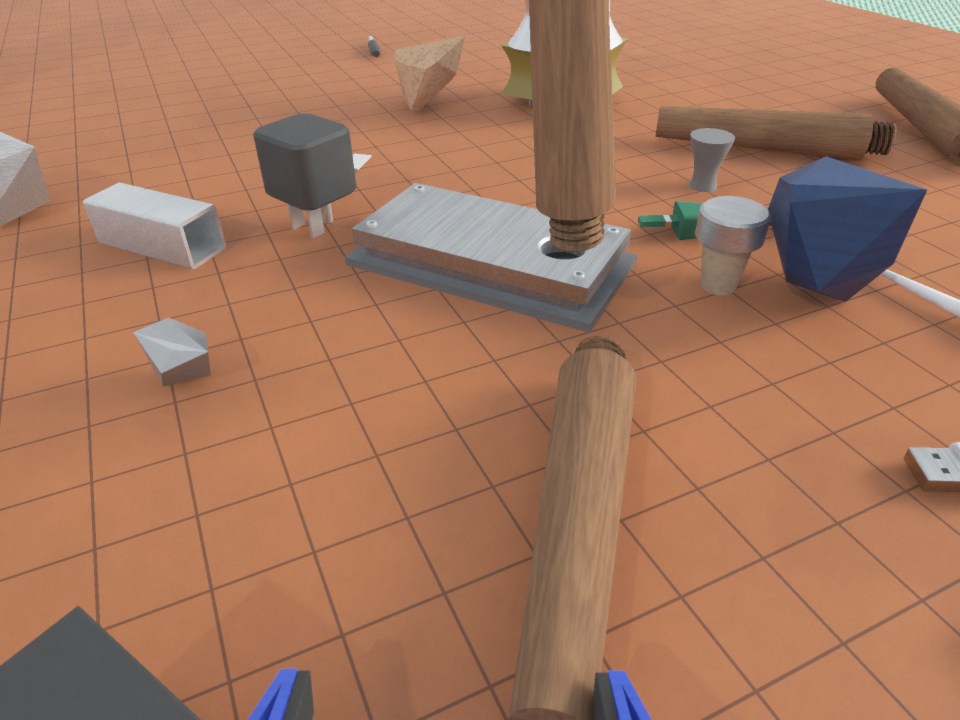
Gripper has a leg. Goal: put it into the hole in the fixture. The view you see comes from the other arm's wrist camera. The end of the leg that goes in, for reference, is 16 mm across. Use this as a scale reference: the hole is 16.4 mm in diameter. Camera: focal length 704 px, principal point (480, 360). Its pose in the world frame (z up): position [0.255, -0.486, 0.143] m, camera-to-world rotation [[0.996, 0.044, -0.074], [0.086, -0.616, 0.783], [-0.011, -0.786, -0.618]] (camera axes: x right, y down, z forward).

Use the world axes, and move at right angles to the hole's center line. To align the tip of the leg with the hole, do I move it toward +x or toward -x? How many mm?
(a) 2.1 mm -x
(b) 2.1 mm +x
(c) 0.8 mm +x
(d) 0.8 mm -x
a
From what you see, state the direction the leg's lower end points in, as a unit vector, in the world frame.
[0.11, -0.01, -0.99]
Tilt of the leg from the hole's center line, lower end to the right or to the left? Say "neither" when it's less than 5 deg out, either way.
Right
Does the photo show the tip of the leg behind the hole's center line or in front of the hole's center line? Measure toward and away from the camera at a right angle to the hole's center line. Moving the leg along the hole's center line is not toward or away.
In front
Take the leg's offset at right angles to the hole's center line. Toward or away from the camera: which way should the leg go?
Away from the camera
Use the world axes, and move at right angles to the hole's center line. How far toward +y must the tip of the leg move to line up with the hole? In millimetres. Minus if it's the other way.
45.6
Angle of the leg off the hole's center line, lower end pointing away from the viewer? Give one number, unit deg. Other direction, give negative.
-0.2
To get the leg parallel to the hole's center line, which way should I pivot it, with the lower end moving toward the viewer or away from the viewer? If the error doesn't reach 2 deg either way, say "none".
none
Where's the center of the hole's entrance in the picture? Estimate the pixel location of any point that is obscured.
(562, 246)
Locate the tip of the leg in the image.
(577, 239)
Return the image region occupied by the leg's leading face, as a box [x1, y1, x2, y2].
[552, 227, 602, 251]
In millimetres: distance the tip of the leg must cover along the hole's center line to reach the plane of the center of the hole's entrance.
27.9 mm
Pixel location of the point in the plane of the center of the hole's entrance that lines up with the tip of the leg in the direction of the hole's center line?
(570, 317)
